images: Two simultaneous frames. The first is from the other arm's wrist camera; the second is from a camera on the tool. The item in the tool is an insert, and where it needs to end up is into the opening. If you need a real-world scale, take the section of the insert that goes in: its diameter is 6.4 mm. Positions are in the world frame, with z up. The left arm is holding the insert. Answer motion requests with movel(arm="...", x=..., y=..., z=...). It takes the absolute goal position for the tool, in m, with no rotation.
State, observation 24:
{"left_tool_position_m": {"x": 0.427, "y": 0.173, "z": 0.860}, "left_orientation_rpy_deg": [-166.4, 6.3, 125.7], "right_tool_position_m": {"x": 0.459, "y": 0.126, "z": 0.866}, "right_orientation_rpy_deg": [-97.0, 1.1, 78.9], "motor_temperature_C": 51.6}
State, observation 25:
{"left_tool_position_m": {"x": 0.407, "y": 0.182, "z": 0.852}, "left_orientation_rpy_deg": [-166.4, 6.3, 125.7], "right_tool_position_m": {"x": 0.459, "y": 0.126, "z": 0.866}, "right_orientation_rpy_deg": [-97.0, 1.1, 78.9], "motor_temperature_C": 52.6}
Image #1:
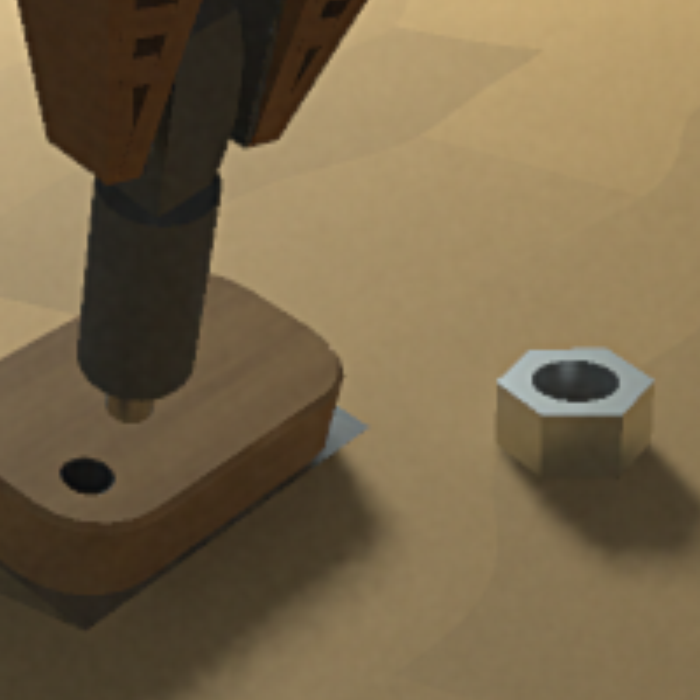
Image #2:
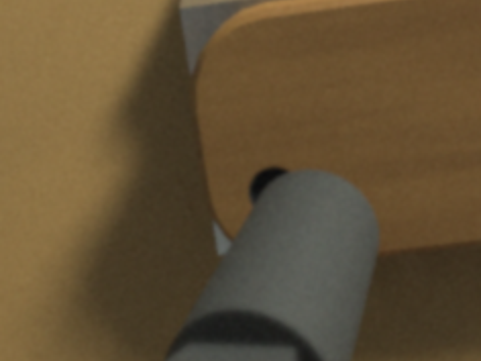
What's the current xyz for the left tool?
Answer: {"x": 0.407, "y": 0.182, "z": 0.852}
